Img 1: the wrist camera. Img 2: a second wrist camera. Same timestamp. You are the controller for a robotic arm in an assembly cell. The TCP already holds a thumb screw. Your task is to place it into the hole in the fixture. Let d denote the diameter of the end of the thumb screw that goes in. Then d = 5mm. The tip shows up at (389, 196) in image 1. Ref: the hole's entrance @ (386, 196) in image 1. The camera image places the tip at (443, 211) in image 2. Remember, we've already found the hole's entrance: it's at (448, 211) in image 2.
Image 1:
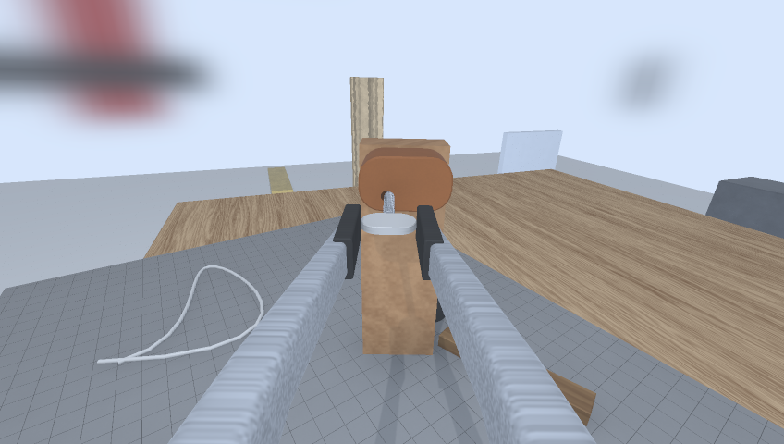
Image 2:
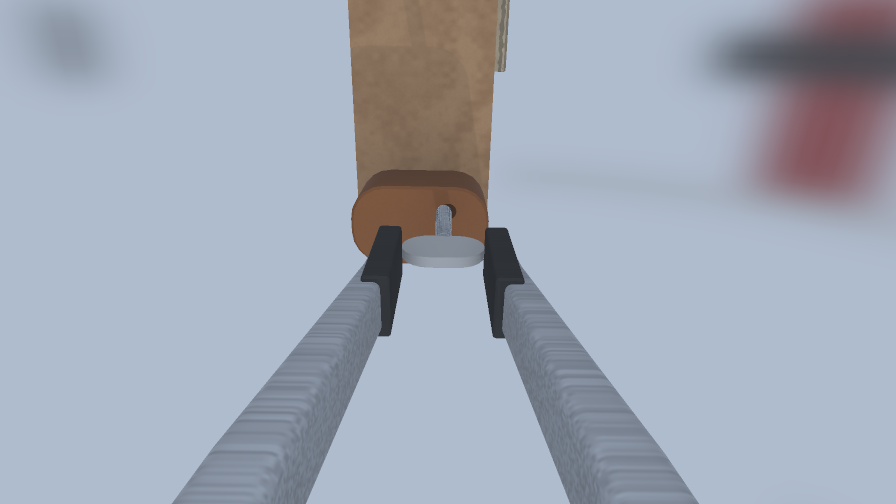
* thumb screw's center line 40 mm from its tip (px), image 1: (388, 229)
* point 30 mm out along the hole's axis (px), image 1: (385, 219)
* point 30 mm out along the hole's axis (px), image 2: (448, 245)
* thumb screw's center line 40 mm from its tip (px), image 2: (442, 260)
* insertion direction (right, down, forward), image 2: [0.00, -0.39, 0.92]
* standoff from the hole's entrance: 0.2 mm
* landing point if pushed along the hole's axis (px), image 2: (443, 211)
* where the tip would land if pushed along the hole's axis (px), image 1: (389, 196)

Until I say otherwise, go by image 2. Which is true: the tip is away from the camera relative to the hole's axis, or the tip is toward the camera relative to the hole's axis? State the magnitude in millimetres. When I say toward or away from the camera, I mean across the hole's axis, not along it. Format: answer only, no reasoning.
0.0 mm

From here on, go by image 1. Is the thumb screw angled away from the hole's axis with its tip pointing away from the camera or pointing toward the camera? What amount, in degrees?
0°
